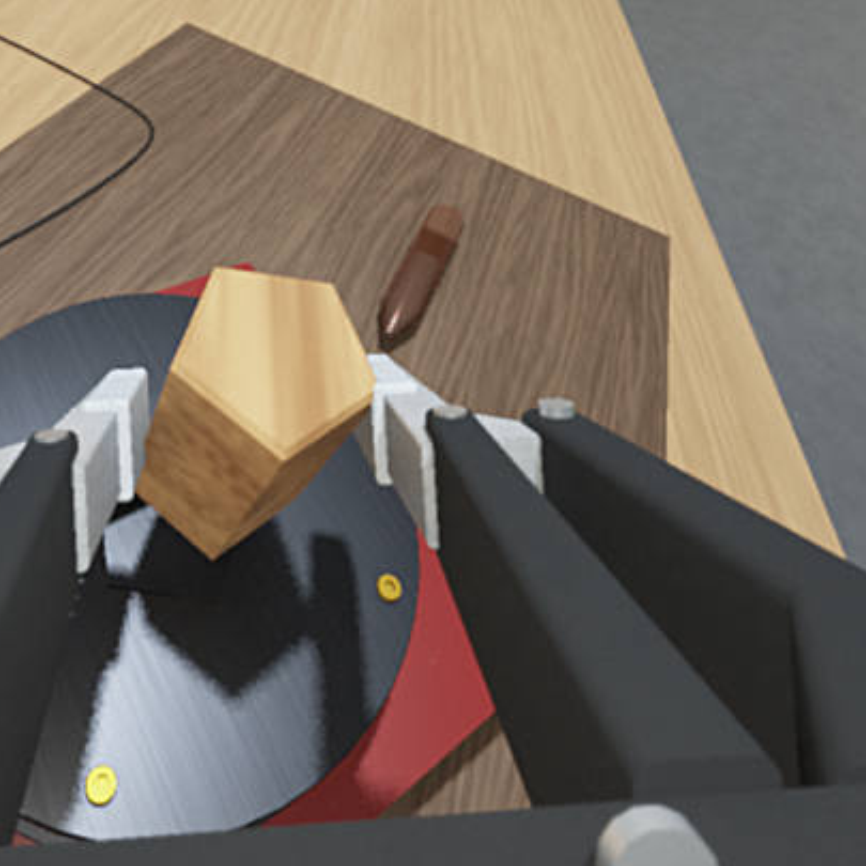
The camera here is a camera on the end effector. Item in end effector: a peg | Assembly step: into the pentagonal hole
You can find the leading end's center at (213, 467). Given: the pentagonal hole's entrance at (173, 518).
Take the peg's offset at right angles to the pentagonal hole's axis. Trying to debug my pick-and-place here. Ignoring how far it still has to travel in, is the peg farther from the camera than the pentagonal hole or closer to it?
Farther

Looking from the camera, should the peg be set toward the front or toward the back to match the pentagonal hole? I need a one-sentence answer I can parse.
It should be set toward the front.

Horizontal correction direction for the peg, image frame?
left

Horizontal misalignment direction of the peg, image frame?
right

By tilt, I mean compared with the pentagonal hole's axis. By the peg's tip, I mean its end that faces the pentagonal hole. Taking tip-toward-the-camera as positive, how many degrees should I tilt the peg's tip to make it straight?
4 degrees

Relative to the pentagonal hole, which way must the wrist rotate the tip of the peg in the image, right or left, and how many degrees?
Right, 4 degrees

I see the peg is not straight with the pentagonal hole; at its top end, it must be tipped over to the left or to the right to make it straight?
It must be tipped to the left.
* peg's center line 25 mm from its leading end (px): (240, 419)
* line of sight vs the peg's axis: 25 degrees
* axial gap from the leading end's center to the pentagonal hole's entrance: 20.4 mm
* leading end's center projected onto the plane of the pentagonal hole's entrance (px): (199, 507)
